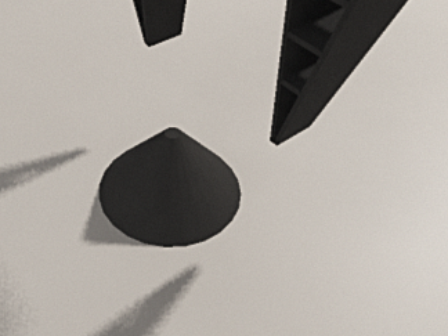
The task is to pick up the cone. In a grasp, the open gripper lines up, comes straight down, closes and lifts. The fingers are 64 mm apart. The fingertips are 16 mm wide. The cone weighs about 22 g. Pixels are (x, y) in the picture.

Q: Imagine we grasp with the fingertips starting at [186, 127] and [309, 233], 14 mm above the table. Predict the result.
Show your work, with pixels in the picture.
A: Way in: a finger hits the cone at [169, 134].
Answer: A finger hits the cone on the way in.
